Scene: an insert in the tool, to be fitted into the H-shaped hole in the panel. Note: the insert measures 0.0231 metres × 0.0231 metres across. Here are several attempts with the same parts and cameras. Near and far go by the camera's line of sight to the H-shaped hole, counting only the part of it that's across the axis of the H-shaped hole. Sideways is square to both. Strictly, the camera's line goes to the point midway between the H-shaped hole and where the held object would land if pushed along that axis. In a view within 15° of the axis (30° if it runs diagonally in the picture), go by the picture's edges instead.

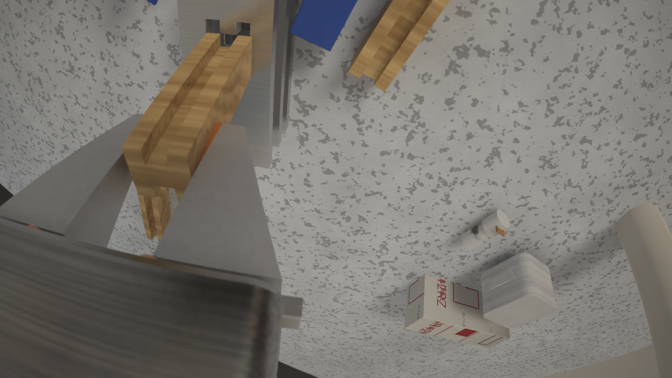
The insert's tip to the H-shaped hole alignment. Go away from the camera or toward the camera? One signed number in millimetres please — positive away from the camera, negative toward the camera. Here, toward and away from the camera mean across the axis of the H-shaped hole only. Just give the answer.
-3.5
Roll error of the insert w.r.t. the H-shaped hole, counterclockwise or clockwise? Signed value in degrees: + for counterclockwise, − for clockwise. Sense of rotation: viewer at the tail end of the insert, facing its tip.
-1
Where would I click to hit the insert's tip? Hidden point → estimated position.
[229, 55]
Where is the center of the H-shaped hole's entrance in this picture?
[227, 42]
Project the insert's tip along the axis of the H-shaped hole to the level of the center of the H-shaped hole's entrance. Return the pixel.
[230, 53]

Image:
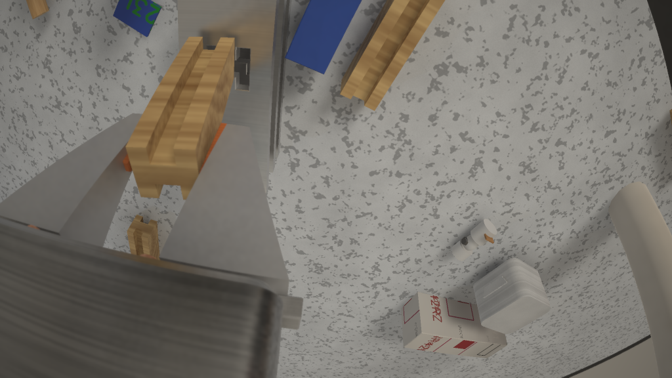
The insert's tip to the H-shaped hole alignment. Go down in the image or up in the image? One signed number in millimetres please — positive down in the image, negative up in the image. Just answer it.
+7.6
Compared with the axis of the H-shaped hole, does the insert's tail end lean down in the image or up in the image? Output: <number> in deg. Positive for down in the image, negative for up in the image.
+7
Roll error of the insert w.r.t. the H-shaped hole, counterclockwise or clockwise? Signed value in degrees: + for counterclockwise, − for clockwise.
-2
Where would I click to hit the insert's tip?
[211, 57]
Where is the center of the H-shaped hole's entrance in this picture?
[227, 68]
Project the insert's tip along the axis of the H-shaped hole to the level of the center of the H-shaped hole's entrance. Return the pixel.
[214, 55]

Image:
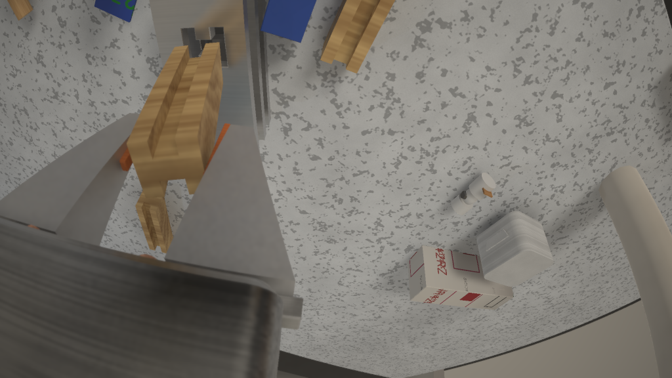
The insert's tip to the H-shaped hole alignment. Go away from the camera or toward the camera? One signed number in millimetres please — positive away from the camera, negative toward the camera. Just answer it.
-3.7
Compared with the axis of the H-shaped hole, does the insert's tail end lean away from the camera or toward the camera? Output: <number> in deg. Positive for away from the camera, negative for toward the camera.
-13
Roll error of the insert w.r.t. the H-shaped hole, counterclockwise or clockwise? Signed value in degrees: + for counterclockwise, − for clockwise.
-1
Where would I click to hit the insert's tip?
[199, 65]
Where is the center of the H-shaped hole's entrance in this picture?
[204, 47]
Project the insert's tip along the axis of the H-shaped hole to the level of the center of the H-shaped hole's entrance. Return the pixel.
[205, 56]

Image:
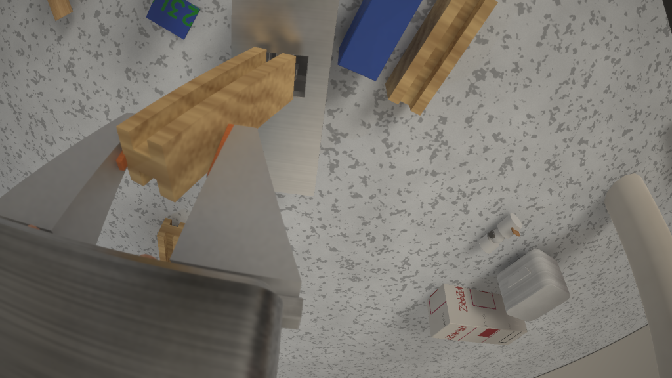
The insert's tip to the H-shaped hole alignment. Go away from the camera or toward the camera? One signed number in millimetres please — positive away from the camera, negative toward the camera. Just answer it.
+2.7
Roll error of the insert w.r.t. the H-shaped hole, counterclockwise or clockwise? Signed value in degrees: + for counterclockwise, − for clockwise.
0
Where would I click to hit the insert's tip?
[273, 73]
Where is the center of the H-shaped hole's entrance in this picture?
[283, 75]
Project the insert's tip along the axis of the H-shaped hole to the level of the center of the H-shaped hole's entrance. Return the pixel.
[276, 67]

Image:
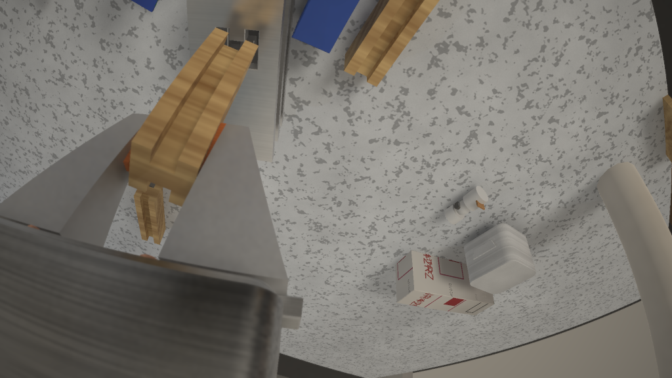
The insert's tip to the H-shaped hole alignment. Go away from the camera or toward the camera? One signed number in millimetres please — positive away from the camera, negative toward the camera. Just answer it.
+2.7
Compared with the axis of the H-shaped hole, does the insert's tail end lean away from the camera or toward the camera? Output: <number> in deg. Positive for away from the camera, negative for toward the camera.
0
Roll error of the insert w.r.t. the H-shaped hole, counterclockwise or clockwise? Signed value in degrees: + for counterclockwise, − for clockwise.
-19
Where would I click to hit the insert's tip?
[229, 55]
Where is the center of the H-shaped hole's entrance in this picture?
[236, 48]
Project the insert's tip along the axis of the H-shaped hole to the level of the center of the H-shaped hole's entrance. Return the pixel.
[236, 43]

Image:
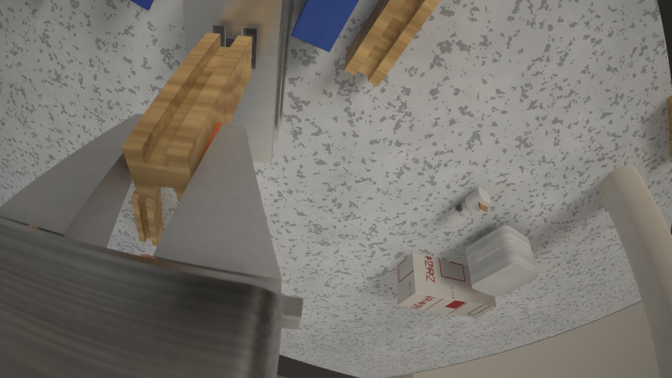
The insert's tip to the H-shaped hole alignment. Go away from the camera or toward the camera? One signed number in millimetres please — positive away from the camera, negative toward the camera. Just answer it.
0.0
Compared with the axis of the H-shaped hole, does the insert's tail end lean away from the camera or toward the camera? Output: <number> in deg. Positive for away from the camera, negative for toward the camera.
0
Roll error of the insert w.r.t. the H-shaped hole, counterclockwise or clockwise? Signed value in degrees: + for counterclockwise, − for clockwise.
0
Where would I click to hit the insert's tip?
[229, 55]
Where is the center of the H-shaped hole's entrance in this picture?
[234, 47]
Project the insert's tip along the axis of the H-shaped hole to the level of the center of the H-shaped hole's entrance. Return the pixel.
[234, 47]

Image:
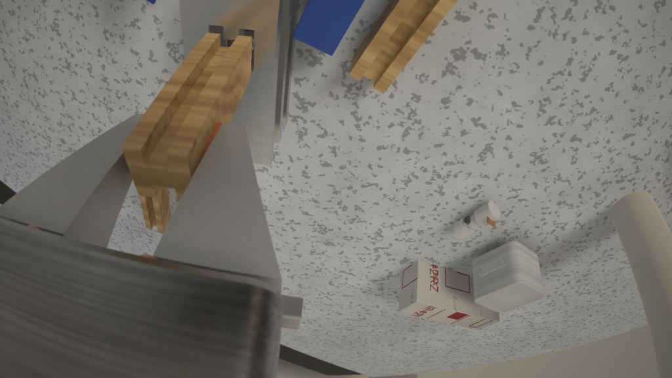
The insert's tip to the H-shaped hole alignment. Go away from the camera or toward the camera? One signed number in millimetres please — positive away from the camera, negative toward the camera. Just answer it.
-2.2
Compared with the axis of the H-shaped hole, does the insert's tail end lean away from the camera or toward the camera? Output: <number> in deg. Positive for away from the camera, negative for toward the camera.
-5
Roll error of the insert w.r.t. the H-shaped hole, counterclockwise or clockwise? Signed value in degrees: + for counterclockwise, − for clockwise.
0
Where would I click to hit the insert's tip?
[229, 55]
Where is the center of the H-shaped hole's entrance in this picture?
[231, 48]
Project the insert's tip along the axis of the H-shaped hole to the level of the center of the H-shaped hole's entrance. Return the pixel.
[231, 52]

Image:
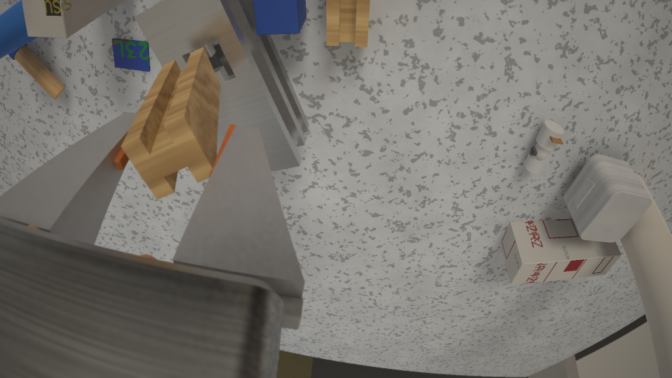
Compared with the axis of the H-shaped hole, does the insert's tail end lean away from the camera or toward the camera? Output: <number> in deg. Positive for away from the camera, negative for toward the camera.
-19
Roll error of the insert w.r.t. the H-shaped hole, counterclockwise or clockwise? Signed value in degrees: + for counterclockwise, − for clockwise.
-4
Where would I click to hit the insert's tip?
[192, 75]
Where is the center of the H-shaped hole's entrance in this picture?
[208, 66]
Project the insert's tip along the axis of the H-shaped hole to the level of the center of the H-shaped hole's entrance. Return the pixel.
[201, 64]
